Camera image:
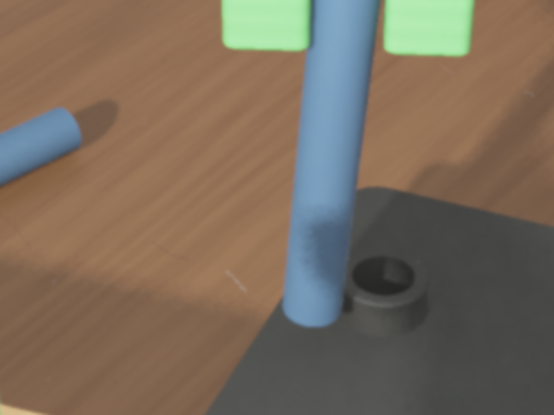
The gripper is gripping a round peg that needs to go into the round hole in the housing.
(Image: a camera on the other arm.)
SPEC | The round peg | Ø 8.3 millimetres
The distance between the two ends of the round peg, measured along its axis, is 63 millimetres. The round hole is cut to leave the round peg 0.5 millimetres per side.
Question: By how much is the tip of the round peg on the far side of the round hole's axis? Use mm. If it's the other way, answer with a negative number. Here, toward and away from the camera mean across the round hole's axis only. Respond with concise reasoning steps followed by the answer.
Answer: Tip at (312, 306), round hole at (383, 275)
Gap along the axis ≈ 0.5 mm
Pushed straight in, it lands at (312, 309)
Its miss has a component of 36.1 px nearer to the camera
Scale that way ≈ 4.37 px/mm
Offset = 36.1 / 4.37 = 8.3 mm
=> -8.3
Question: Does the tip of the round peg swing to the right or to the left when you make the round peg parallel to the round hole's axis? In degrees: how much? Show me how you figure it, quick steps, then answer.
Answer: Tip at (312, 306)
30 mm back along its center line: (331, 133)
If it were straight, that would be at (315, 125)
The difference has a component of 16.6 px to the right
At about 7.81 px/mm, that's 16.6 / 7.81 = 2.1 mm
Its back end leans asin(2.1 / 30) = 4° that way, so its tip points to the left
=> 4° right
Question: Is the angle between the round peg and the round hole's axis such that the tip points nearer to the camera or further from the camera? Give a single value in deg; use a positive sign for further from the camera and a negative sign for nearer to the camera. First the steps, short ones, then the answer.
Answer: Tip at (312, 306)
30 mm back along its center line: (331, 133)
If it were straight, that would be at (315, 125)
The difference has a component of 6.8 px nearer to the camera
At about 4.24 px/mm, that's 6.8 / 4.24 = 1.6 mm
Its back end leans asin(1.6 / 30) = 3° that way, so its tip points further from the camera
=> +3
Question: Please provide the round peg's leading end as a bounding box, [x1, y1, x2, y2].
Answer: [282, 286, 341, 326]
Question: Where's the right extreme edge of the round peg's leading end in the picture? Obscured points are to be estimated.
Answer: (341, 309)
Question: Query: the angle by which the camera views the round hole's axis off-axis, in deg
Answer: 52
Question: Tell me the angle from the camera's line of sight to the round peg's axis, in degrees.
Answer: 48
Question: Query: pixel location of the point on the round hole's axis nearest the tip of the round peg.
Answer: (383, 272)
